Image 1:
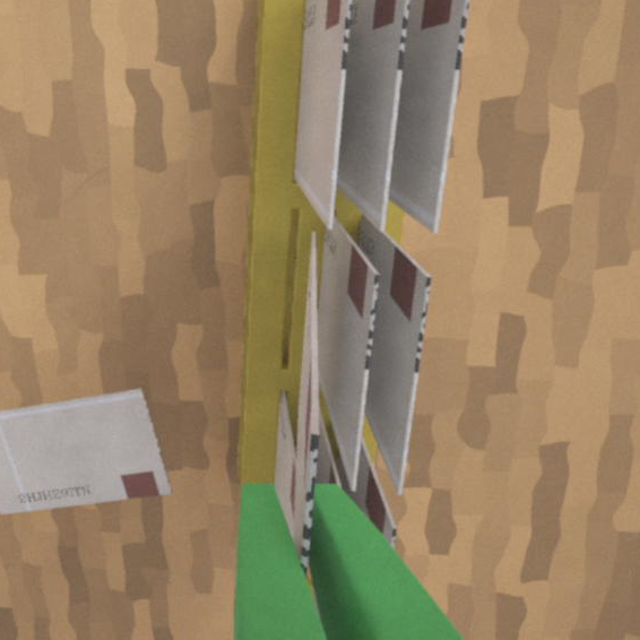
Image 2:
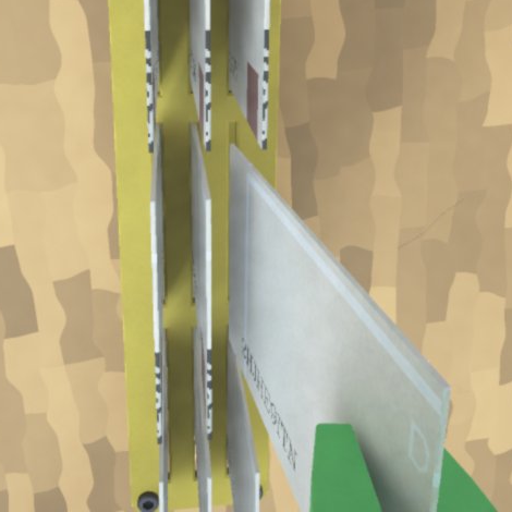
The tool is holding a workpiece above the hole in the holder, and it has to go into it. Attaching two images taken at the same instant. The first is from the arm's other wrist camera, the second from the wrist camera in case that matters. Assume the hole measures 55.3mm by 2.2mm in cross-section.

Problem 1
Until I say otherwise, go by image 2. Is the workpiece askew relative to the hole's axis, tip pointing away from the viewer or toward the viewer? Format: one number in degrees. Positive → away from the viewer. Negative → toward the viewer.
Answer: -2

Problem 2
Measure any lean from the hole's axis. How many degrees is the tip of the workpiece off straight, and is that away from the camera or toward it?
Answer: 2°, toward the camera
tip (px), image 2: (230, 245)
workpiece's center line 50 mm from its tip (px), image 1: (303, 436)

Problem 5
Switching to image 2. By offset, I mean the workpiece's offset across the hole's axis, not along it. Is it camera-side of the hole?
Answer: Yes.

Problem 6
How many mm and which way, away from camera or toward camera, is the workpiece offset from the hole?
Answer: 1.2 mm toward the camera.
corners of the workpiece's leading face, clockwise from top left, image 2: (229, 149), (233, 148), (231, 333), (228, 333)
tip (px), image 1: (306, 322)
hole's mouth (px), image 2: (232, 215)

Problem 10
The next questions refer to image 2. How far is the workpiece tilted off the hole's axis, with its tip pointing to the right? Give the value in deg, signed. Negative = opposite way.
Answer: -8

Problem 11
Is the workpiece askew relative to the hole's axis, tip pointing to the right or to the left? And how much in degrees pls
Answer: left, 8°
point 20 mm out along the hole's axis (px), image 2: (241, 249)

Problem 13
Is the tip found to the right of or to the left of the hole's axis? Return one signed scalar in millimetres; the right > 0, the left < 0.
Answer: -2.3

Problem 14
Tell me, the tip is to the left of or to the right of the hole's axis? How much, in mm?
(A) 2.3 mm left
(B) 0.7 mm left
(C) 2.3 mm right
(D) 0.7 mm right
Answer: A
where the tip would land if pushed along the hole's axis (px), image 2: (223, 214)
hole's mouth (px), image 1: (290, 293)
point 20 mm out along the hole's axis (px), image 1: (298, 321)
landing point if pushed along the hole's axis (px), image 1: (298, 295)
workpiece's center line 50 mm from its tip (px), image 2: (305, 378)

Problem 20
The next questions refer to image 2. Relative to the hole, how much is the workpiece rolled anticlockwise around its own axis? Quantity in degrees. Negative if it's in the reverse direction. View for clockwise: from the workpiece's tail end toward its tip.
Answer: 0
